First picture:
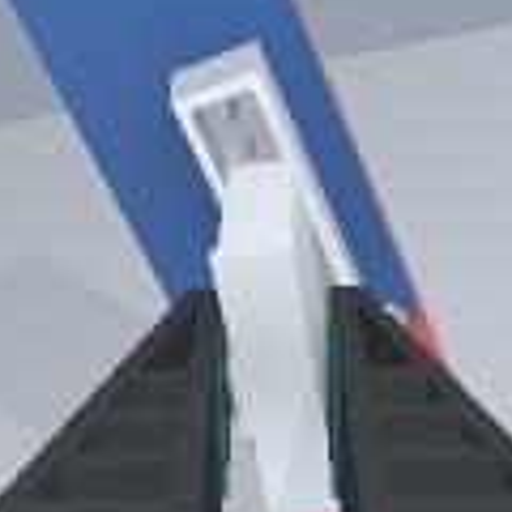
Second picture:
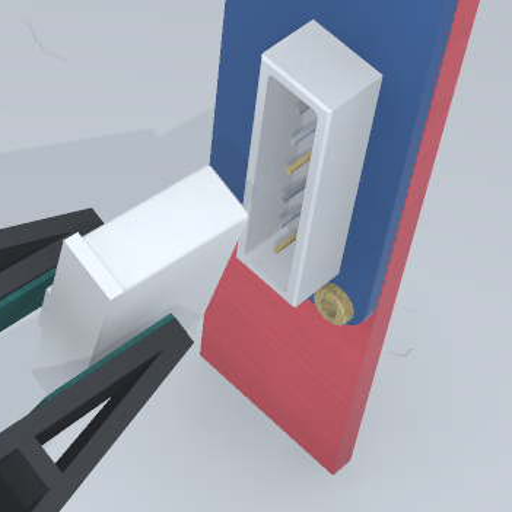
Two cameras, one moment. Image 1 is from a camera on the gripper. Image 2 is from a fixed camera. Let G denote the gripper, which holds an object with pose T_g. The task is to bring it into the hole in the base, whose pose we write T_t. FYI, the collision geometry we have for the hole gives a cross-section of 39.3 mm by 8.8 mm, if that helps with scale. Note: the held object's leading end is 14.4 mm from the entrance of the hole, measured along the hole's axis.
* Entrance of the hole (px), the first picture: (276, 221)
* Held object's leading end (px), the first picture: (287, 293)
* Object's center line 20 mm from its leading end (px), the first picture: (281, 390)
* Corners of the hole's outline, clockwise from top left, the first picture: (188, 111), (251, 87), (355, 321), (298, 341)
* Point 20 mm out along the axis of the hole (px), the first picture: (282, 302)
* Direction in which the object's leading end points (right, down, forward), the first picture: [0.05, -0.59, 0.80]
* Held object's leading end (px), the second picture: (199, 258)
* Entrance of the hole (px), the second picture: (278, 191)
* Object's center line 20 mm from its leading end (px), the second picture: (76, 333)
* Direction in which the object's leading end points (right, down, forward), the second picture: [0.74, -0.51, 0.44]
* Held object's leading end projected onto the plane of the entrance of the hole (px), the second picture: (276, 202)
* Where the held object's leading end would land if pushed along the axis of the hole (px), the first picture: (282, 236)

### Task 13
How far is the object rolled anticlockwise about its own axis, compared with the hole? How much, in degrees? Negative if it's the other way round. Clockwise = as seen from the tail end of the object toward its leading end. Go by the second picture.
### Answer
-12

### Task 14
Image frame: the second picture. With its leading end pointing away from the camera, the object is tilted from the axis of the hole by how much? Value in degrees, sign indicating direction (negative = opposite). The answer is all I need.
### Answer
-2

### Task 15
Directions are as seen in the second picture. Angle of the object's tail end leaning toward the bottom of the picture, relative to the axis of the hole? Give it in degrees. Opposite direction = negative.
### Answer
-4

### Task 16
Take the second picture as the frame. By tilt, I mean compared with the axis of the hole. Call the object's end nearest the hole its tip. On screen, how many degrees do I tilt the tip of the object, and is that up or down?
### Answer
4°, up

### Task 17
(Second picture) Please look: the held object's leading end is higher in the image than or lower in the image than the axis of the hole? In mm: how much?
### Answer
Lower, 1.1 mm

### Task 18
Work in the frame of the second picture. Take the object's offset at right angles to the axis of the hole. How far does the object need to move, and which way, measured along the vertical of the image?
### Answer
1.1 mm toward the top

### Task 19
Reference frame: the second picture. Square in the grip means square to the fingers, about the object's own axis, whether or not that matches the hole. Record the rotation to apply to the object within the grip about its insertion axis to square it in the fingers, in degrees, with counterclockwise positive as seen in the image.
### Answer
-9°

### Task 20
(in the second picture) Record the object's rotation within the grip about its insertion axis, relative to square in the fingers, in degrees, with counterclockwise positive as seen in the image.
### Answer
+9°

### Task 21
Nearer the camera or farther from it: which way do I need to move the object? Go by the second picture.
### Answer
Nearer the camera.

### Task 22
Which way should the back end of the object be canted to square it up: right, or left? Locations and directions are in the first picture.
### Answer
It should be canted right.

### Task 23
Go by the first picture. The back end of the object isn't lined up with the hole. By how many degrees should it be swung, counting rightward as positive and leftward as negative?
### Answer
+5°

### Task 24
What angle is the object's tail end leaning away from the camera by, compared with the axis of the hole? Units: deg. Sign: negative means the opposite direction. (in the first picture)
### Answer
1

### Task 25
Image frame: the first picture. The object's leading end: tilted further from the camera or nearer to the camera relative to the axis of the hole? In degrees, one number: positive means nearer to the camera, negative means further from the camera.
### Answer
1
